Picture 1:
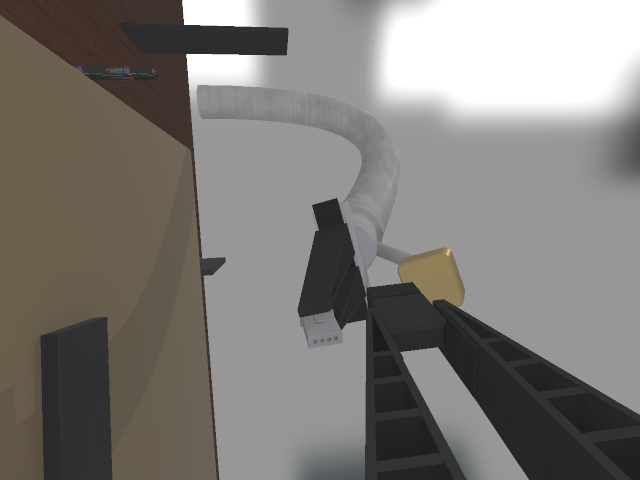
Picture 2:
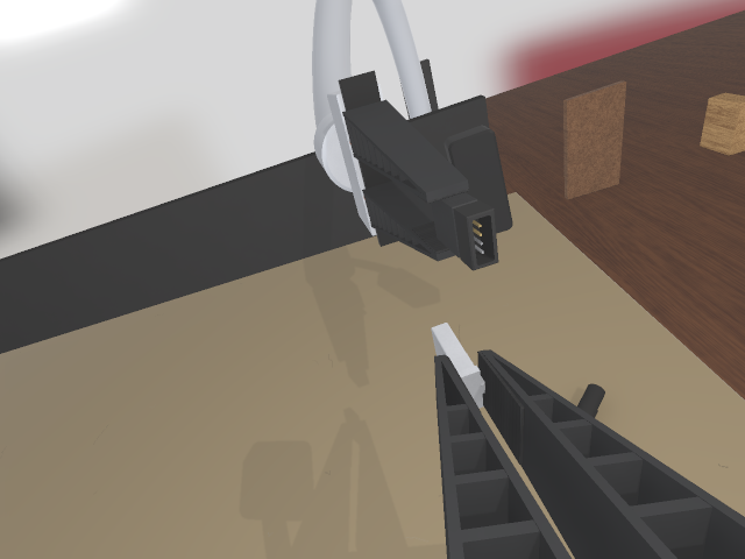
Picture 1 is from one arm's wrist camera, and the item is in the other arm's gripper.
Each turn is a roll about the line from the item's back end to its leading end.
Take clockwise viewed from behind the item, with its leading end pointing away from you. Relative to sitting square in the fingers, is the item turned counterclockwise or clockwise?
counterclockwise

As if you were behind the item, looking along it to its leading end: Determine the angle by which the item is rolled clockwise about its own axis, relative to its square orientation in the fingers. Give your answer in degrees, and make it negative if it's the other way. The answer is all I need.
-11

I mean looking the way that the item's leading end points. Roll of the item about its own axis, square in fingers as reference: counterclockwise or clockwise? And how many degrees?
counterclockwise, 11°

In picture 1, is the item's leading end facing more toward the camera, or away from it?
toward
